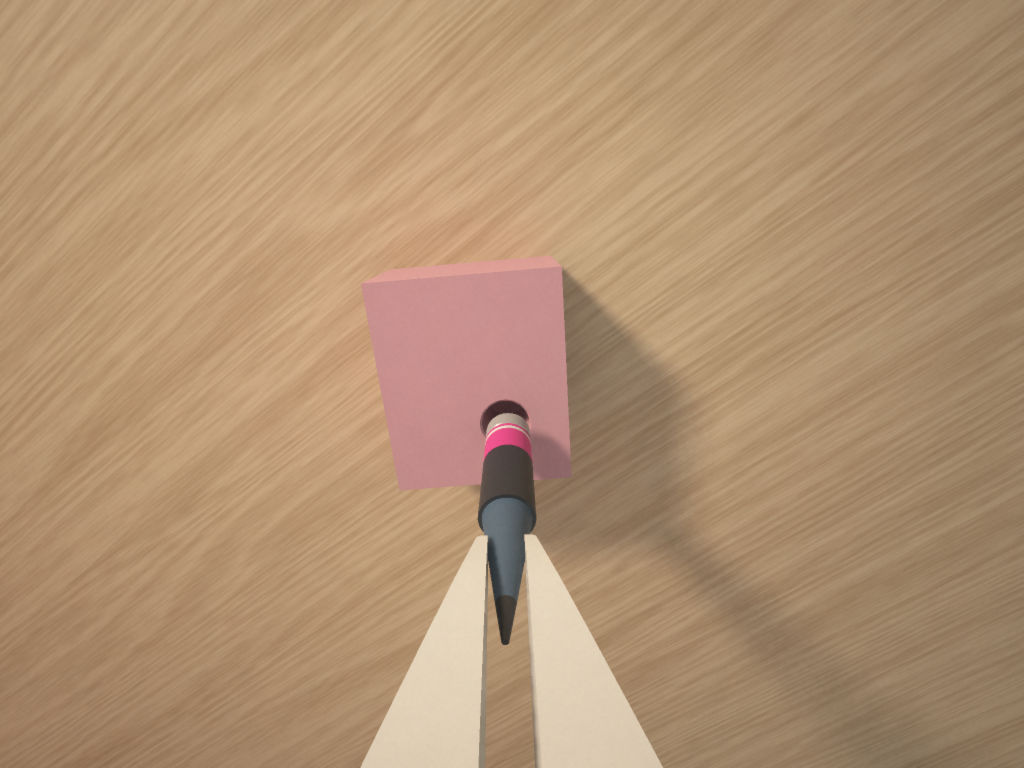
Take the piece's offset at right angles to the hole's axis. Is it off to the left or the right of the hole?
right

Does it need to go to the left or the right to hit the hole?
left

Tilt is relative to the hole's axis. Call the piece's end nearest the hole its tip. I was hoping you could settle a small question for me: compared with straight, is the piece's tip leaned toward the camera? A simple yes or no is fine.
Yes

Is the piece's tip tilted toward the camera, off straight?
Yes.
